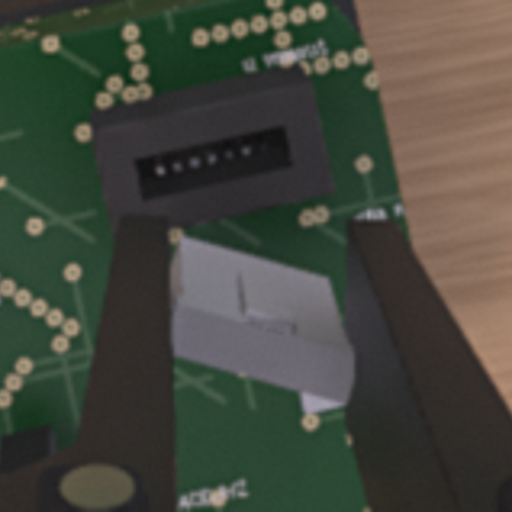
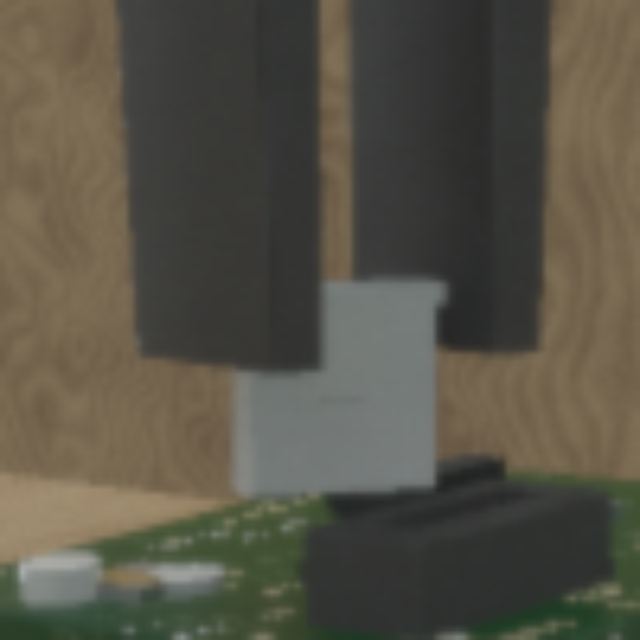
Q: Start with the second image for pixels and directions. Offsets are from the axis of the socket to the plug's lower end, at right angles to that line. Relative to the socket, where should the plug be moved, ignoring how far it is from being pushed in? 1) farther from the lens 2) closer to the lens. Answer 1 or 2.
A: 2
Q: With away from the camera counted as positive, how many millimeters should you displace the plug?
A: -7 mm
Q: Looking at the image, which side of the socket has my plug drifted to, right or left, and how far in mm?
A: Left, 10 mm
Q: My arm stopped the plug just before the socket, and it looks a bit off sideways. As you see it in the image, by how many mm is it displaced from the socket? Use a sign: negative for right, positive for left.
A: +10 mm
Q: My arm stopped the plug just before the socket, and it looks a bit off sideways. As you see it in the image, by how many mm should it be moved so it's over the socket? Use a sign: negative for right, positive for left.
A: -10 mm
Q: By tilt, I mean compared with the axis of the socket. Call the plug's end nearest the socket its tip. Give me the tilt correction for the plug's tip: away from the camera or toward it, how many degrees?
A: Away from the camera, 2.2°
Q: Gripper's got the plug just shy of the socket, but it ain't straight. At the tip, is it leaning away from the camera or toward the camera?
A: Toward
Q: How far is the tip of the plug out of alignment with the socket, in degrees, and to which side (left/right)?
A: 2.5 degrees, left
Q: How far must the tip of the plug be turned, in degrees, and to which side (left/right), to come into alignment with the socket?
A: 2.5 degrees, right
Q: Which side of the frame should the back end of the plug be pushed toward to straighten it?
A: Left
